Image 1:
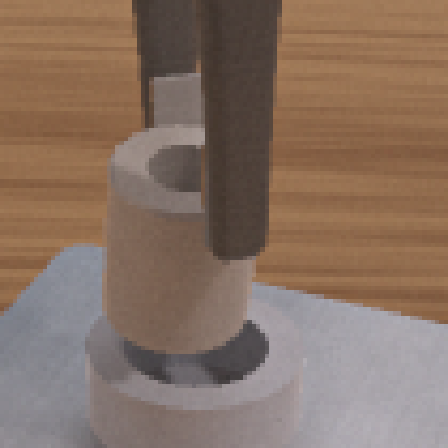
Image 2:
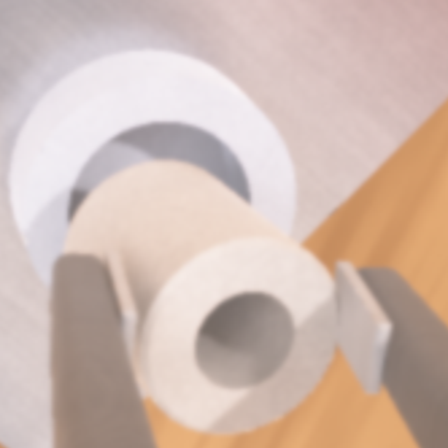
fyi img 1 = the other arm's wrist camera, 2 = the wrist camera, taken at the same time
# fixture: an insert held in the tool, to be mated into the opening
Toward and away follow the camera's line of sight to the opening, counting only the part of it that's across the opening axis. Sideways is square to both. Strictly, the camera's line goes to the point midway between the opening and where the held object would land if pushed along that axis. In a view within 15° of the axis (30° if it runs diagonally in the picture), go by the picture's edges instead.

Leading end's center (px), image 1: [175, 304]
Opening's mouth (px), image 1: [195, 344]
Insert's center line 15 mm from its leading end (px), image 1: [181, 232]
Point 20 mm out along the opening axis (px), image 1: [198, 240]
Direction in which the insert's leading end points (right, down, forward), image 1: [-0.07, 0.69, 0.72]
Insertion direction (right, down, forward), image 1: [-0.02, 0.79, 0.61]
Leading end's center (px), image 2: [152, 249]
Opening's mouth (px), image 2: [159, 209]
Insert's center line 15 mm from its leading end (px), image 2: [199, 295]
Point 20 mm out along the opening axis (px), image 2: [196, 267]
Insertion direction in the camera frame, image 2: [-0.05, -0.32, 0.95]
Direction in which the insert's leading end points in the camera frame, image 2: [-0.21, -0.32, 0.92]
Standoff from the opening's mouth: 7 mm
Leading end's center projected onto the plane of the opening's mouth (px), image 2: [140, 229]
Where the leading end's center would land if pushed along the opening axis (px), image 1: [174, 340]

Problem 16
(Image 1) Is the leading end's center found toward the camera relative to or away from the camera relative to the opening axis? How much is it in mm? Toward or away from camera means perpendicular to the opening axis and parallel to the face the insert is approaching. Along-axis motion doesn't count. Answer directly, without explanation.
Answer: Away, 1 mm

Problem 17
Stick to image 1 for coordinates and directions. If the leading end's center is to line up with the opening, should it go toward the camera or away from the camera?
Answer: Toward

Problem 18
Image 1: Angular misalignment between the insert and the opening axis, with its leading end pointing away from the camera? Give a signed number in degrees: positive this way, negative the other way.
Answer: 9

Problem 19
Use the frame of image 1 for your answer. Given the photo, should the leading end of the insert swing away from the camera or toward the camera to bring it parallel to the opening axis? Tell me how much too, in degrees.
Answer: Toward, 9°

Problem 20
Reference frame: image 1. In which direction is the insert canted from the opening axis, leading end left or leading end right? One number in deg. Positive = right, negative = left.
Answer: -3

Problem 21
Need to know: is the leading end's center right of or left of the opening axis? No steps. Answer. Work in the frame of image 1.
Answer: Left

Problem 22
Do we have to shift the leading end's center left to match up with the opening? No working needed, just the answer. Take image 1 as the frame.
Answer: No
